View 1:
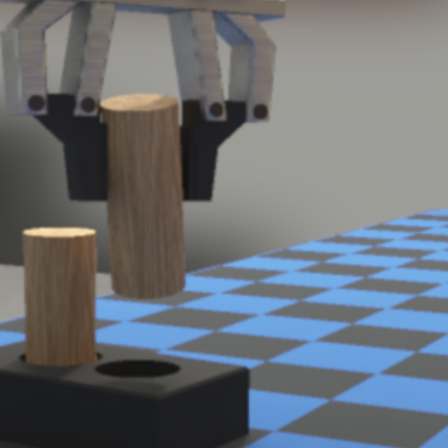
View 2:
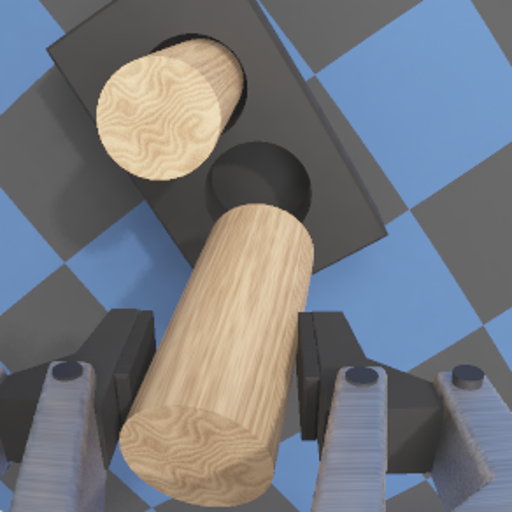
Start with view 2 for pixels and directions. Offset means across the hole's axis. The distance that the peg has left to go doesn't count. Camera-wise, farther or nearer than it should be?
Farther

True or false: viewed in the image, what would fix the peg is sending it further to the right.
False

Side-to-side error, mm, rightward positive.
2.5 mm

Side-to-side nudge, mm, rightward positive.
-2.5 mm

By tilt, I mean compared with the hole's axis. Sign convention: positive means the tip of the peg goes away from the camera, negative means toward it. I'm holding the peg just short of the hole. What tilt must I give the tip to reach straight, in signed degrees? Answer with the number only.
10

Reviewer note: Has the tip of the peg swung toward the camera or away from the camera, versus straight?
The tip has swung 10° toward the camera.

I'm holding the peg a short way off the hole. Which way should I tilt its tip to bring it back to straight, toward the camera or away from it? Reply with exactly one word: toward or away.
away

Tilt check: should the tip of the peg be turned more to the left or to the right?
left
